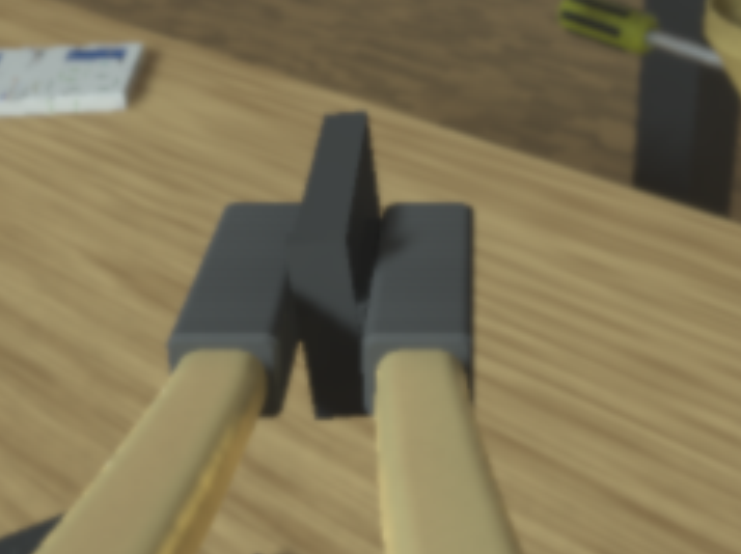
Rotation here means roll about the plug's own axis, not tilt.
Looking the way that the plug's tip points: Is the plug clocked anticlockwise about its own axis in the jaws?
yes

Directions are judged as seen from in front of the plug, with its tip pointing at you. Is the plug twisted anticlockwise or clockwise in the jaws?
clockwise

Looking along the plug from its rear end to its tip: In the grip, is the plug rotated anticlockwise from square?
yes

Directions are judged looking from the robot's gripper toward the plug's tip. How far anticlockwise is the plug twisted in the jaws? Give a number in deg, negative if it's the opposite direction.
5
